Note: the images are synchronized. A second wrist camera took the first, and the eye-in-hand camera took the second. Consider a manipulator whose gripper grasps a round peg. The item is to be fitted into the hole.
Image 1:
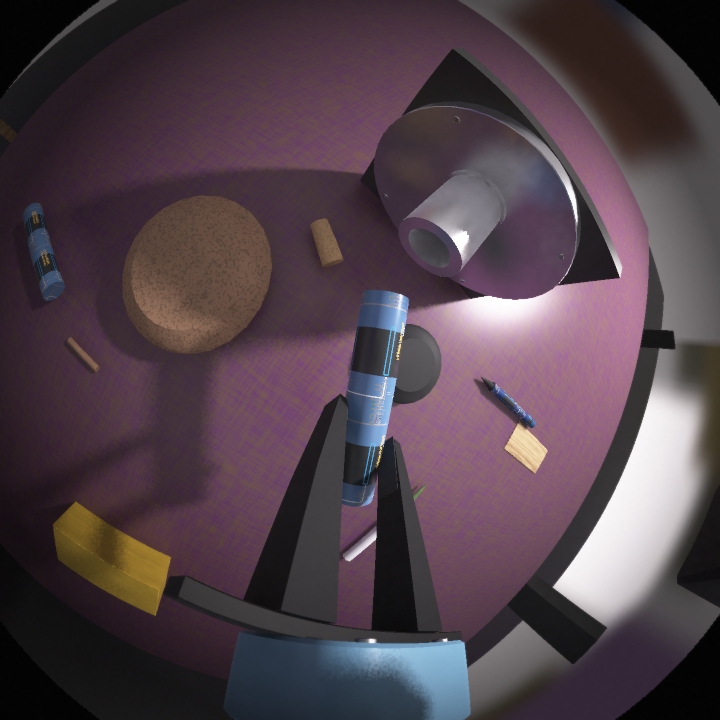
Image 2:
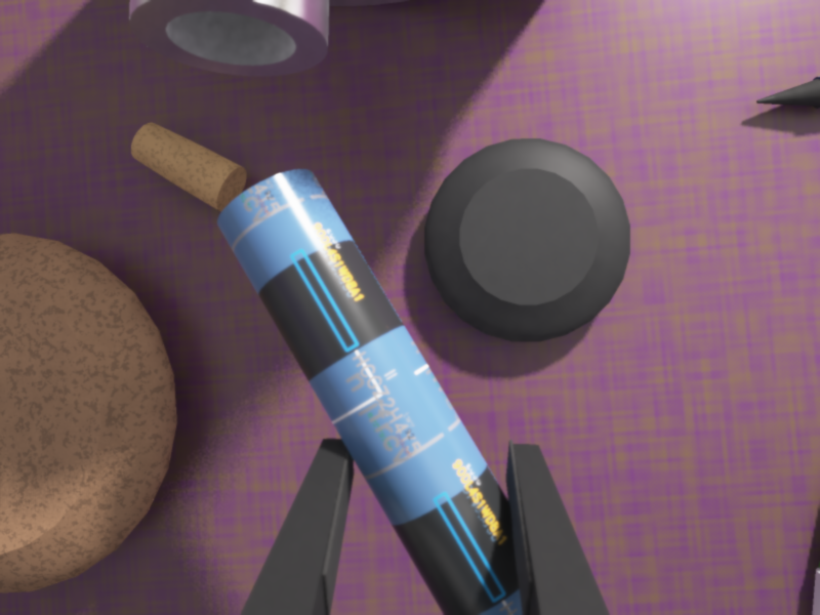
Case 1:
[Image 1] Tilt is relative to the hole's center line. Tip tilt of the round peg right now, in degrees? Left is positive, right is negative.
+32°
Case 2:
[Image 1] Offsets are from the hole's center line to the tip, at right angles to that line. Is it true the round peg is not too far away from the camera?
No
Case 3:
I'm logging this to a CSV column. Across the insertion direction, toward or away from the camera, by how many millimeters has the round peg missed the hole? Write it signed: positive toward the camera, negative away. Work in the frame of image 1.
-15.6
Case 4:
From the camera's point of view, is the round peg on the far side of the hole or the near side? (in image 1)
The far side
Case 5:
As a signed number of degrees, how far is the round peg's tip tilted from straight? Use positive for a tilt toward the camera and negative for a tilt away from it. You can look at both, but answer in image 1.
+6°
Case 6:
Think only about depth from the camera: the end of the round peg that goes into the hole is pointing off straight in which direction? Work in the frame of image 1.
Toward the camera
